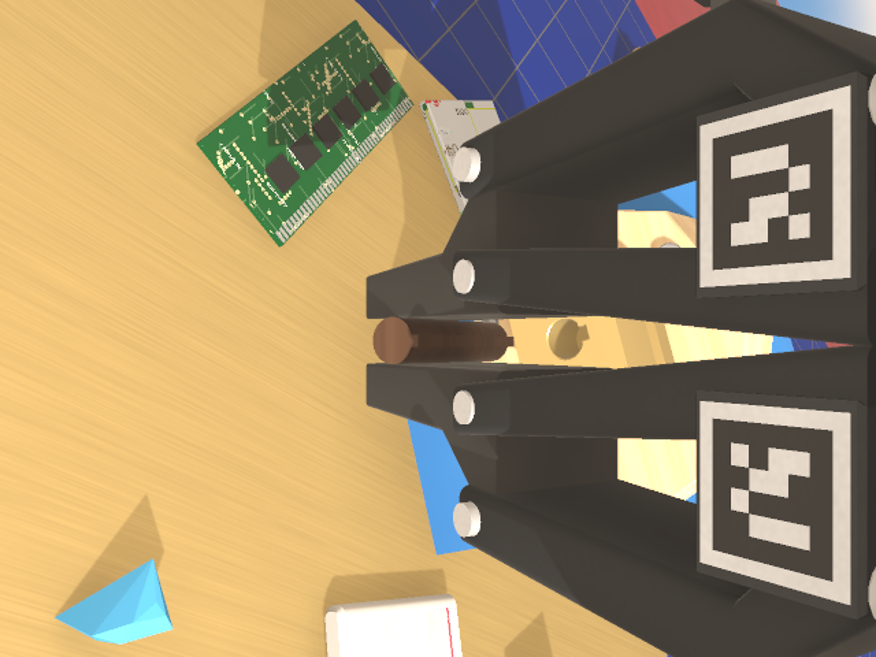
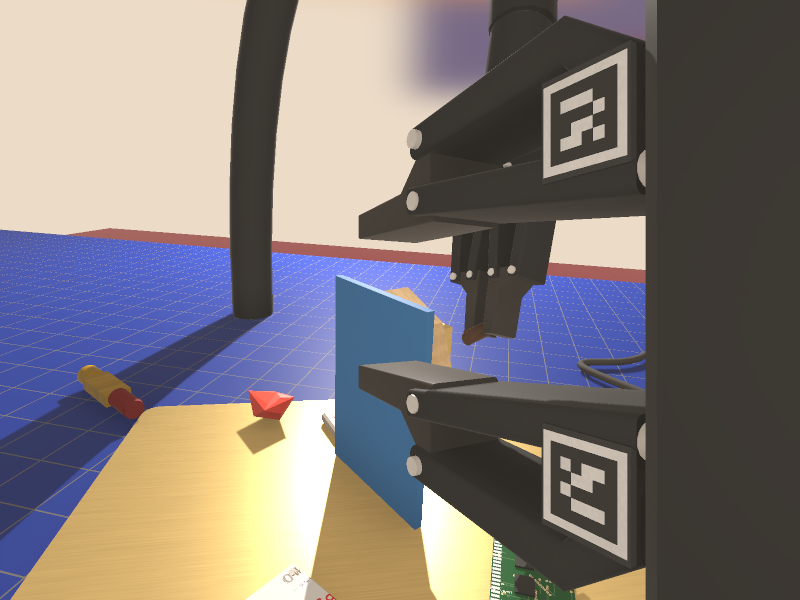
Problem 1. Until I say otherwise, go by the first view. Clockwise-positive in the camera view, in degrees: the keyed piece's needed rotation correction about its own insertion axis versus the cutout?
-16°
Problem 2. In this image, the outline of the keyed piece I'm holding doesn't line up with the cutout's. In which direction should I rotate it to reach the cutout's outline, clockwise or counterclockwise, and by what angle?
Counterclockwise, 16°.
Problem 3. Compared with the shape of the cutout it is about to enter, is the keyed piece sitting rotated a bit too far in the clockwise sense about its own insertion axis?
Yes
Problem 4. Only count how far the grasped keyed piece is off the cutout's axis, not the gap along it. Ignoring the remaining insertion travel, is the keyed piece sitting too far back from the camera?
Yes.
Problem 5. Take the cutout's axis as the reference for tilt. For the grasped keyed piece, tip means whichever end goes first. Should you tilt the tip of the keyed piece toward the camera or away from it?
toward
